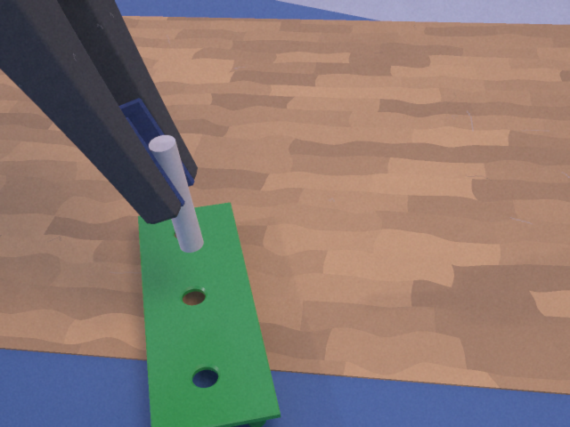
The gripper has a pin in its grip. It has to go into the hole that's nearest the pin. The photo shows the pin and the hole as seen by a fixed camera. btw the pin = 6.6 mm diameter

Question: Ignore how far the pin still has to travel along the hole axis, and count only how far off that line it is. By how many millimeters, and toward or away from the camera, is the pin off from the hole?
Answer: 1 mm toward the camera.
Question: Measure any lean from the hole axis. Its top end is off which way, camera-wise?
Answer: Toward the camera.
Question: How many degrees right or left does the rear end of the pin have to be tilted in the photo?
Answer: 5.6° right.
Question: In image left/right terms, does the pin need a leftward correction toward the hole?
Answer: Yes
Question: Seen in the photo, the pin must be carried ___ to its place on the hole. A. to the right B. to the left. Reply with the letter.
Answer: B
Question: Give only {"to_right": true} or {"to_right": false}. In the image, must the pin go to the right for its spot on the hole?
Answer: {"to_right": false}
